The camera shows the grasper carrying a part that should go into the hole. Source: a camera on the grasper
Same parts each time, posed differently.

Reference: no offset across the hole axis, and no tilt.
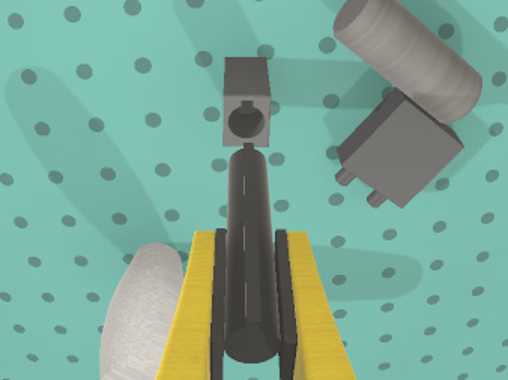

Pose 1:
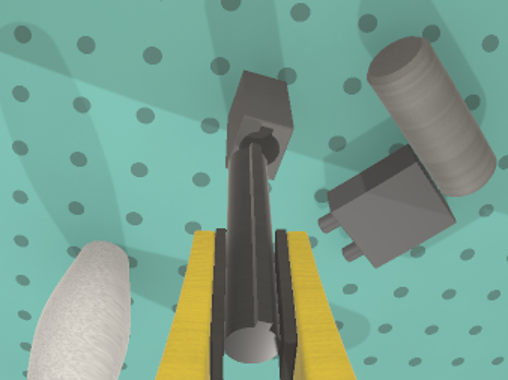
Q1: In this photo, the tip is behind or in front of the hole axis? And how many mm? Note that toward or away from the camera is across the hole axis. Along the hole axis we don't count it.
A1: 1 mm behind
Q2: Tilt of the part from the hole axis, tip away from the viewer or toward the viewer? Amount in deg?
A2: 0.2 degrees away

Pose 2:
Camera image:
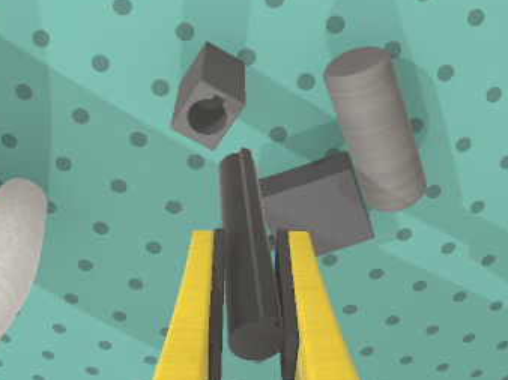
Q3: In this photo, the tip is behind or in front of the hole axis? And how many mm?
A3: 10 mm behind
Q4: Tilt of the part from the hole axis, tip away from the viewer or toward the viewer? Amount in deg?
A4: 2.6 degrees away

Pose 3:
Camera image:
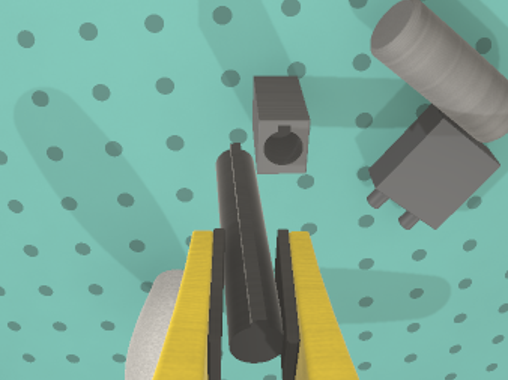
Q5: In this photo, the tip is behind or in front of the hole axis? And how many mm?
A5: 2 mm in front

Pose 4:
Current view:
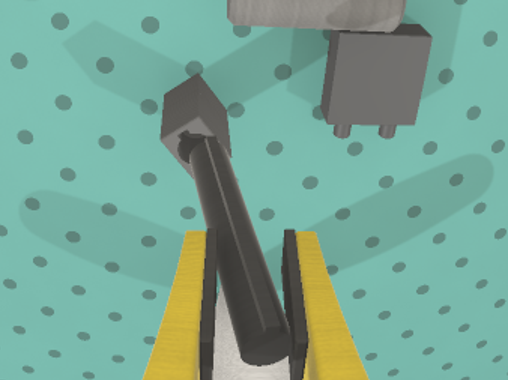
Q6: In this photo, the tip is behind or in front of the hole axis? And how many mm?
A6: 11 mm in front
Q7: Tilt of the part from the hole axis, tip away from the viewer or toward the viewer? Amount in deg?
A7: 2.8 degrees toward

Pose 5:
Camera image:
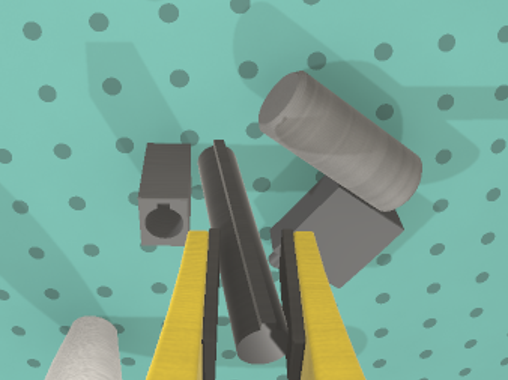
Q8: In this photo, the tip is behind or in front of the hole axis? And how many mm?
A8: 26 mm in front
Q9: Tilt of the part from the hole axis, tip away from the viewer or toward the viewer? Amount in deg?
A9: 0.8 degrees toward
